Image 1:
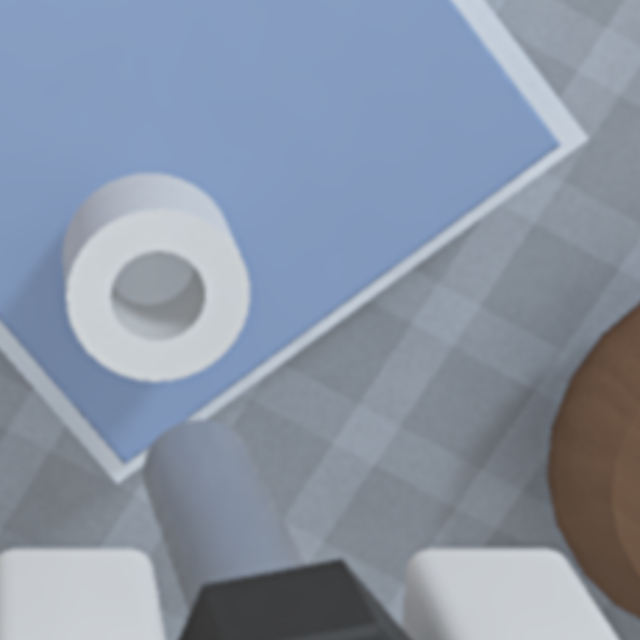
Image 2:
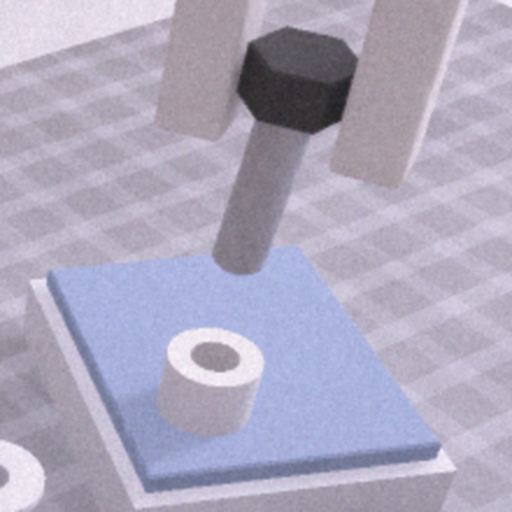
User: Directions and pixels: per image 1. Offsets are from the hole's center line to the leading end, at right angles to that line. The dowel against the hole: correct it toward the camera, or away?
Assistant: toward the camera
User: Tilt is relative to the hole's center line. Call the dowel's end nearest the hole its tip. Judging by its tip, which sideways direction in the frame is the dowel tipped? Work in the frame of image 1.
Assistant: Left
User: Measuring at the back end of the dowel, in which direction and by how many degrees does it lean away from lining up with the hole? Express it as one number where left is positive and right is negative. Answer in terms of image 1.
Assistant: -4°
